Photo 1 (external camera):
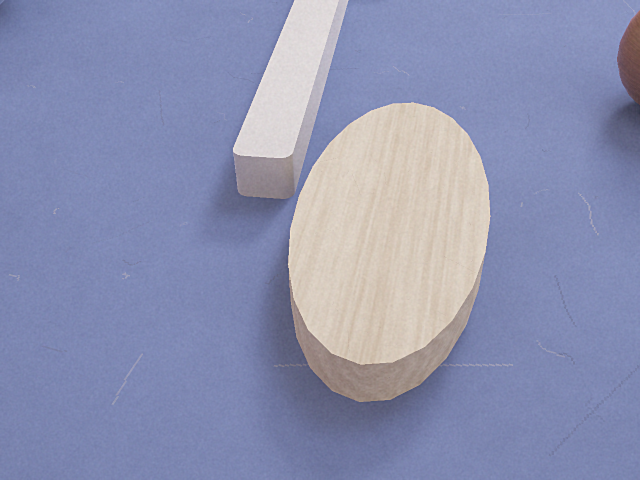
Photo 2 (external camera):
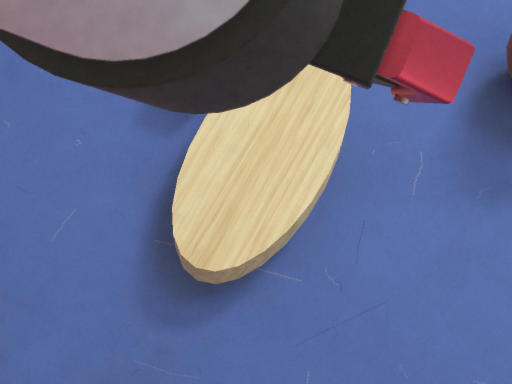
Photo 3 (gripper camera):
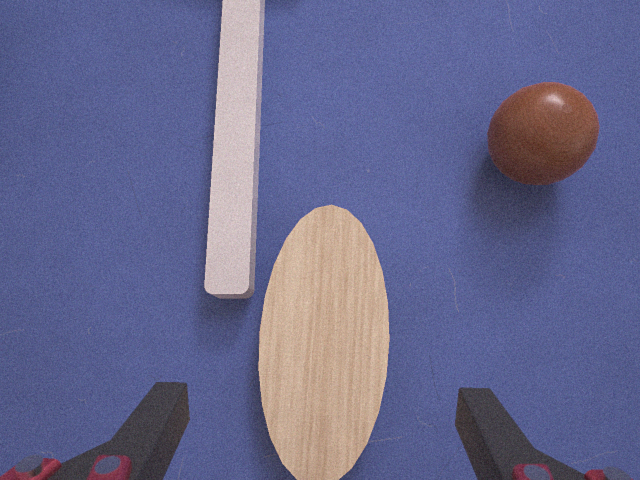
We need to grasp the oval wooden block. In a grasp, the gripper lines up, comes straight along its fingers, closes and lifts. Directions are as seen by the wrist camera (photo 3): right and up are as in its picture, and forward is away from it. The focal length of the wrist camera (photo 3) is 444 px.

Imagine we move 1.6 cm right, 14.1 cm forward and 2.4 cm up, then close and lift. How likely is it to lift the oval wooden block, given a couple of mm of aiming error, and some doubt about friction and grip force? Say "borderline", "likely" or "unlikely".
unlikely

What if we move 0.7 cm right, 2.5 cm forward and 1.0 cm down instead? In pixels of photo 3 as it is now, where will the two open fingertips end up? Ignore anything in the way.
[232, 403] and [453, 407]

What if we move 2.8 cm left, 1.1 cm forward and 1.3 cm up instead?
[102, 344] and [347, 348]
